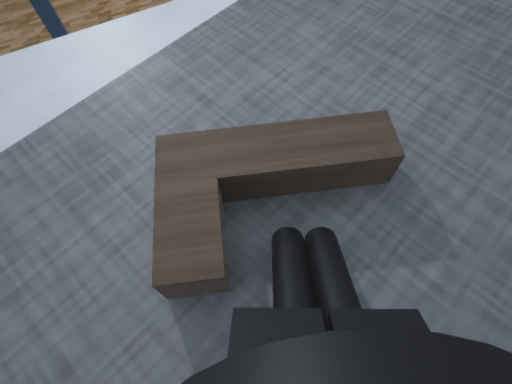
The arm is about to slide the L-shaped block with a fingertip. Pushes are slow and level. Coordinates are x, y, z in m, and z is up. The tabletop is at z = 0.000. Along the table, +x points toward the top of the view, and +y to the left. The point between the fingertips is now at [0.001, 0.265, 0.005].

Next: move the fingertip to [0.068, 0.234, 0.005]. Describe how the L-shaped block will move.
It slides, and turns counterclockwise by about 30° (seen from above).
